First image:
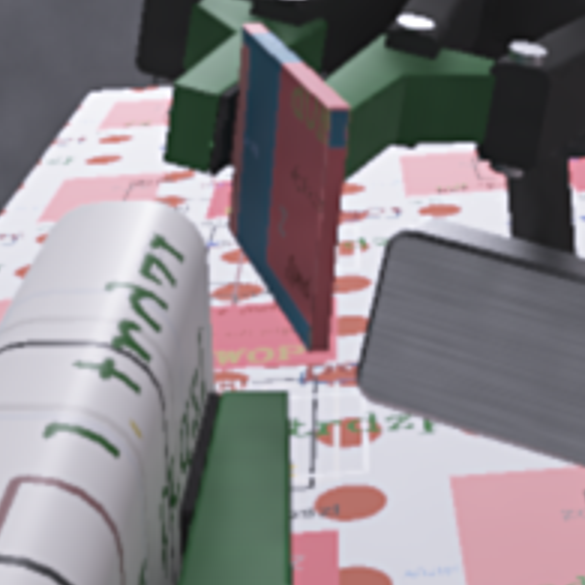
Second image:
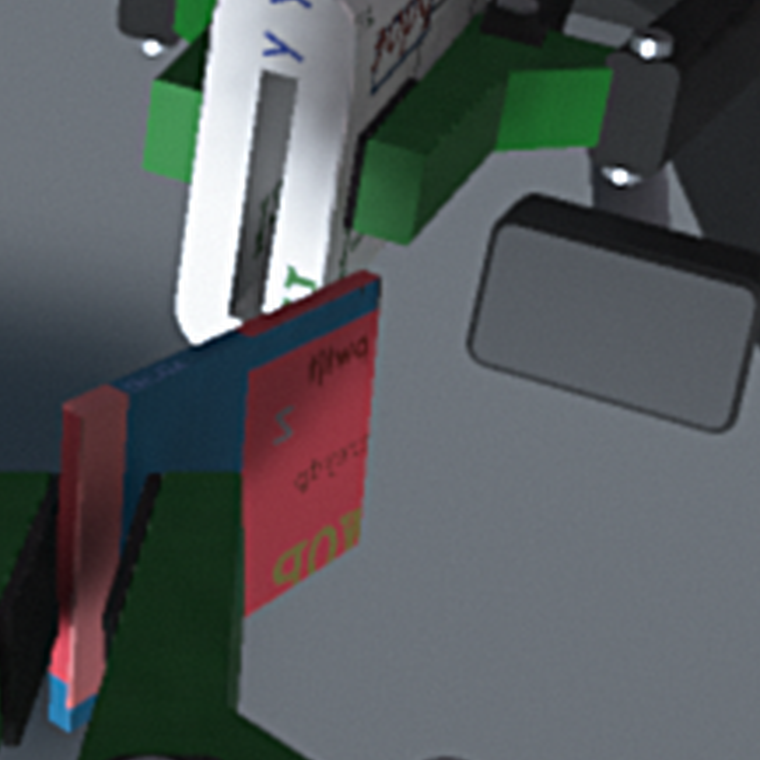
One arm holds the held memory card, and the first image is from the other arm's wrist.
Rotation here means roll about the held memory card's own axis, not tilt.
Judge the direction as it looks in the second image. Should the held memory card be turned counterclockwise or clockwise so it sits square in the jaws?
Counterclockwise
